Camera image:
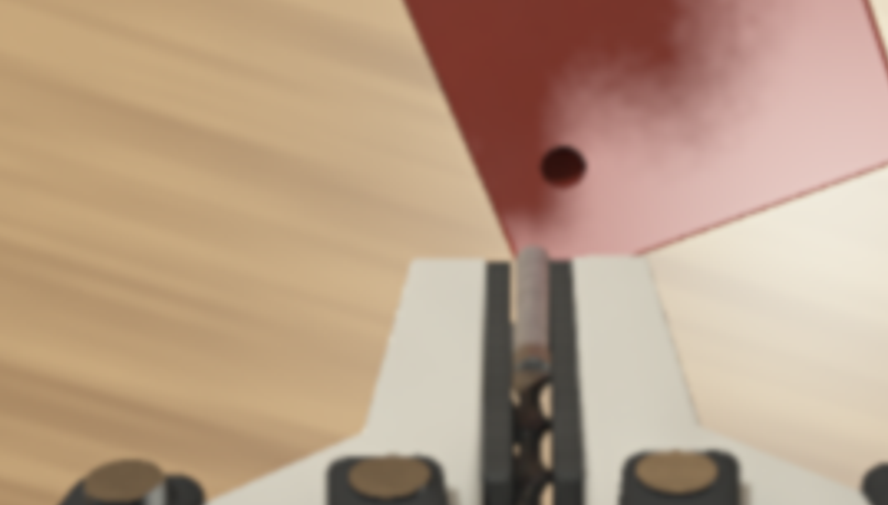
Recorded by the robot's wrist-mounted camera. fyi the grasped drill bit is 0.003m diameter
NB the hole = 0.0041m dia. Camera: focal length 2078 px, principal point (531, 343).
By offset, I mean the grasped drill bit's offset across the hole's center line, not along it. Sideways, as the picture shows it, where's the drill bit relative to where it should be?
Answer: Too far left
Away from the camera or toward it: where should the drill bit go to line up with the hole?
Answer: Toward it
